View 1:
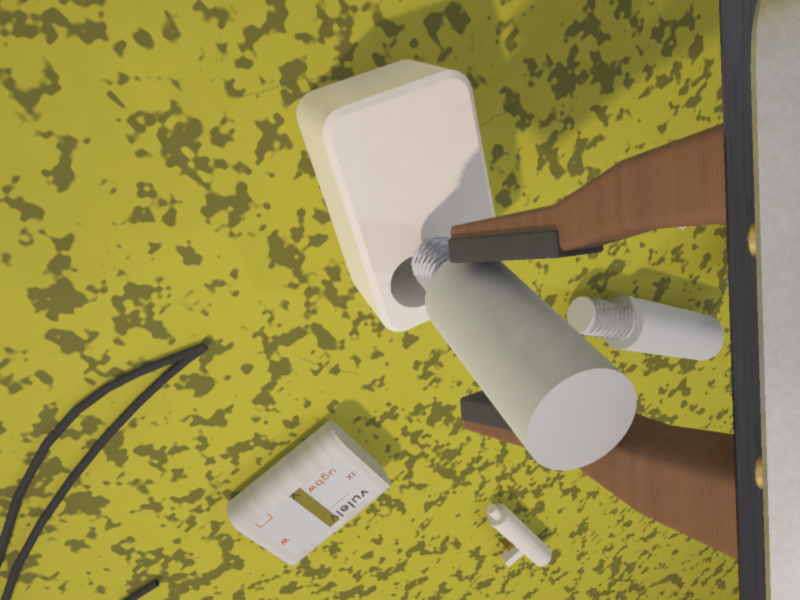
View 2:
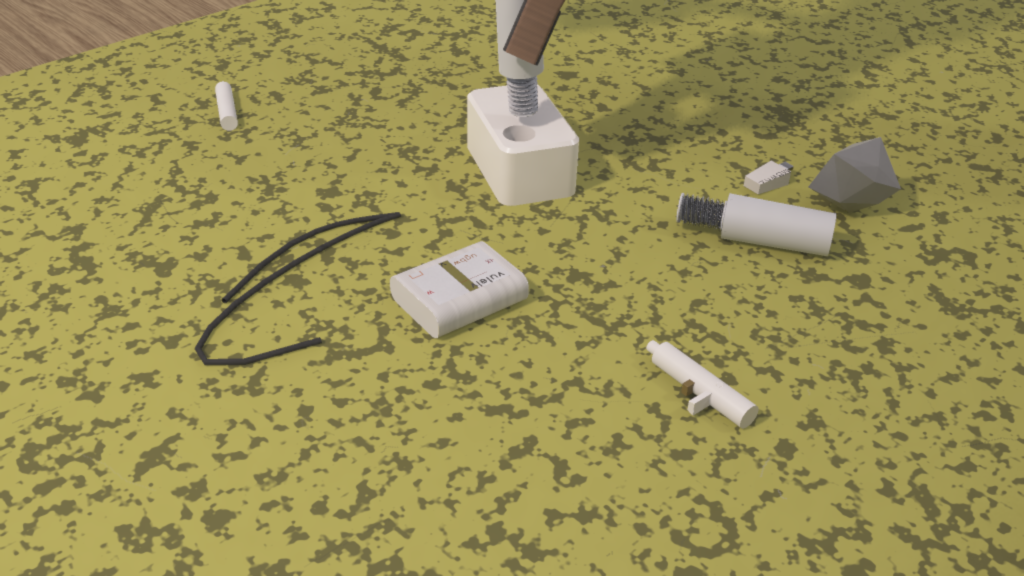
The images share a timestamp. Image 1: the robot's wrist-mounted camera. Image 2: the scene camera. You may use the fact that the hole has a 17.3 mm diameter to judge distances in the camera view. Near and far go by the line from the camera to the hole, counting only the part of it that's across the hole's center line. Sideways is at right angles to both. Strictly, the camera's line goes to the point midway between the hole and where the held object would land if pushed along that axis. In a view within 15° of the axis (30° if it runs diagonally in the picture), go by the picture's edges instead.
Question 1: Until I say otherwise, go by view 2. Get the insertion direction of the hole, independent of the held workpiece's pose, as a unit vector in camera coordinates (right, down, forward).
[-0.03, 0.80, 0.61]
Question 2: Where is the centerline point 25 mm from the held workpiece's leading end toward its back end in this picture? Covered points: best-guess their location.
(521, 66)
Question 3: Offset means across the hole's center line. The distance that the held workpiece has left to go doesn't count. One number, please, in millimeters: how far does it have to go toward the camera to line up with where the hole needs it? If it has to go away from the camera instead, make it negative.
+10.2 mm
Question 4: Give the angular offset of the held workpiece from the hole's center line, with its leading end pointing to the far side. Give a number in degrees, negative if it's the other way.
0.0
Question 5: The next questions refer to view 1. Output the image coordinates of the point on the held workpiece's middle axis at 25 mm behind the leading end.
(470, 296)
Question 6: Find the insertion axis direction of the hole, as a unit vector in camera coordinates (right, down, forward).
[-0.37, -0.42, 0.83]
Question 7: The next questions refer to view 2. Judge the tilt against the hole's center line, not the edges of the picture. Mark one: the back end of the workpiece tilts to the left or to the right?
left
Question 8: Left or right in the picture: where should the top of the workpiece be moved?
Right
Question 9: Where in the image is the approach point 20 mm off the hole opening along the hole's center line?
(520, 98)
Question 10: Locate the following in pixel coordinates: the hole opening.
(519, 133)
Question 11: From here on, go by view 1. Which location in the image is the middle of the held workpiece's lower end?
(437, 259)
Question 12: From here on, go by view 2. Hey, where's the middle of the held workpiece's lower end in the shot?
(523, 110)
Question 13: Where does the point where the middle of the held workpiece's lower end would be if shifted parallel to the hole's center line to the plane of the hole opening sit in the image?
(523, 124)
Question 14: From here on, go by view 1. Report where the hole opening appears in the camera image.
(417, 281)
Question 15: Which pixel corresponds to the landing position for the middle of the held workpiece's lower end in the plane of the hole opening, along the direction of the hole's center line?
(425, 249)
